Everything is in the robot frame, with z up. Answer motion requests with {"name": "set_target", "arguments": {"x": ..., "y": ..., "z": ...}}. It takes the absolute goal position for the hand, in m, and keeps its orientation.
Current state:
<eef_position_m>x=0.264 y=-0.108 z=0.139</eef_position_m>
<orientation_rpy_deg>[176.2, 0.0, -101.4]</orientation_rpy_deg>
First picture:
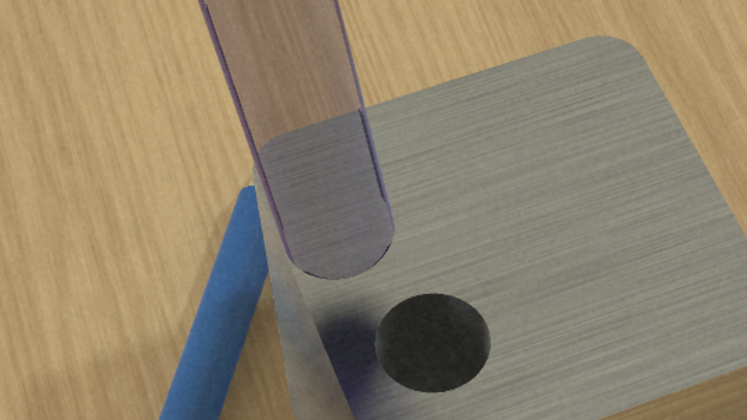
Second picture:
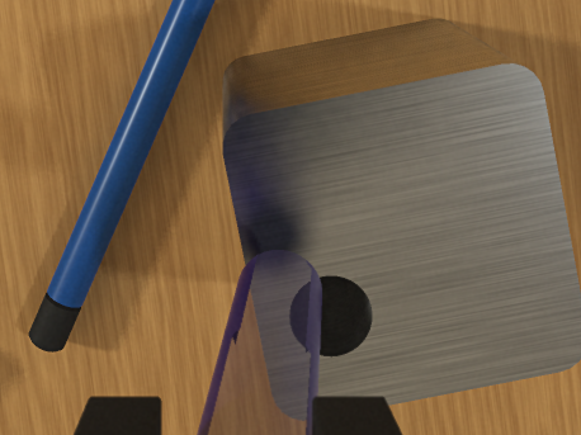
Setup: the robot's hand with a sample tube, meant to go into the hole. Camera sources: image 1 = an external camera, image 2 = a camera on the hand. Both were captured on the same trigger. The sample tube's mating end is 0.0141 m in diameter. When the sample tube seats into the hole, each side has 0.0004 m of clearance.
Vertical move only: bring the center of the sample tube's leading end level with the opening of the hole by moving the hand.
{"name": "set_target", "arguments": {"x": 0.264, "y": -0.108, "z": 0.126}}
